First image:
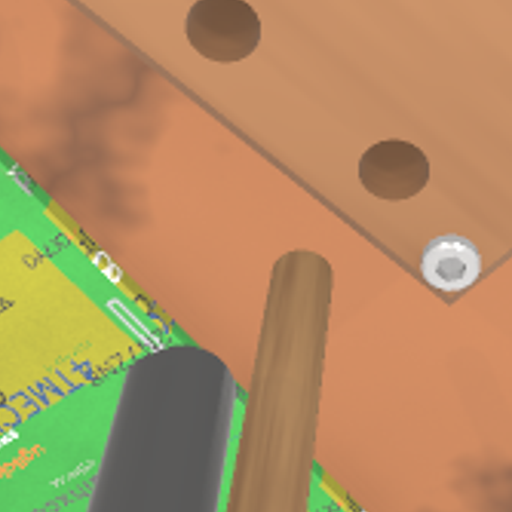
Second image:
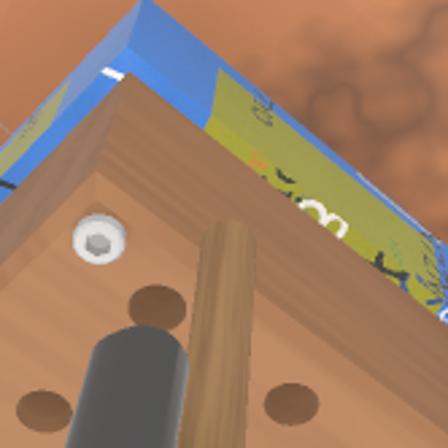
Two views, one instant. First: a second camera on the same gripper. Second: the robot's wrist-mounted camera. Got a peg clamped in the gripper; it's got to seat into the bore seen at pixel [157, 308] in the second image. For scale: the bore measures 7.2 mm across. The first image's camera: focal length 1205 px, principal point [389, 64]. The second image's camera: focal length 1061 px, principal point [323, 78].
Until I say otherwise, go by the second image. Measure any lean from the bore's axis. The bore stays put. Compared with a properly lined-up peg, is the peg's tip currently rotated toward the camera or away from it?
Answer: The tip is rotated 2° toward the camera.
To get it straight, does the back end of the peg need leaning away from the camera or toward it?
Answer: Toward the camera
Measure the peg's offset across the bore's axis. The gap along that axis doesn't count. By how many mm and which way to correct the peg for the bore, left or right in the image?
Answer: 7 mm left
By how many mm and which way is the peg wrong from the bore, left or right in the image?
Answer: 7 mm right
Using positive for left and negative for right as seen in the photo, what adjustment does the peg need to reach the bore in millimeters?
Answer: +7 mm
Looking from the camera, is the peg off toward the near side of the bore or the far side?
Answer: Near side
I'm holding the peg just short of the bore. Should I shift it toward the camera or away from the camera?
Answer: I should shift it away from the camera.
